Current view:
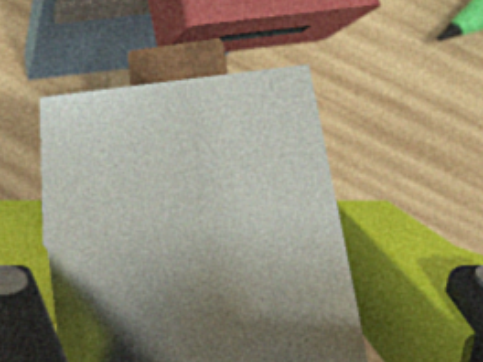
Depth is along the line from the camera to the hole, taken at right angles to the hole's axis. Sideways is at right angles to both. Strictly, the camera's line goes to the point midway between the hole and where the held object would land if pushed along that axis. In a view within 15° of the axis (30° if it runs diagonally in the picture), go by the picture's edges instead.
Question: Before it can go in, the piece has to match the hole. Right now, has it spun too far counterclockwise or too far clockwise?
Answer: counterclockwise

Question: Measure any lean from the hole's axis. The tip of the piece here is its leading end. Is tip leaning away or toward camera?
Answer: away

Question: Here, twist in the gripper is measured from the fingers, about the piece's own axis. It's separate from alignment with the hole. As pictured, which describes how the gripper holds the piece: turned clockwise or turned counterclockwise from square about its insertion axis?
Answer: It's held turned counterclockwise from square.

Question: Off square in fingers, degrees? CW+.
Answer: -22°

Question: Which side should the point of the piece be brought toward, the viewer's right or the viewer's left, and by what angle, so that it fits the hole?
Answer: The viewer's left, 4°

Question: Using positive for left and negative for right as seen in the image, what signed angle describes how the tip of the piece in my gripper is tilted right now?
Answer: -4°

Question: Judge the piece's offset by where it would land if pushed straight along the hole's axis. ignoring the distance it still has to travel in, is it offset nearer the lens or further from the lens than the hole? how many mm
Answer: nearer the lens, 4.9 mm

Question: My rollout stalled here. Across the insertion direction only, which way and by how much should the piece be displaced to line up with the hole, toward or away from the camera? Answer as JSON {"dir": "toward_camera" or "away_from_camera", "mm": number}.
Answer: {"dir": "away_from_camera", "mm": 4.9}

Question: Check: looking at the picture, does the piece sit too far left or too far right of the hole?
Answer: Too far left

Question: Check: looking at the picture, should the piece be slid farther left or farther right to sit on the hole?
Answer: Farther right
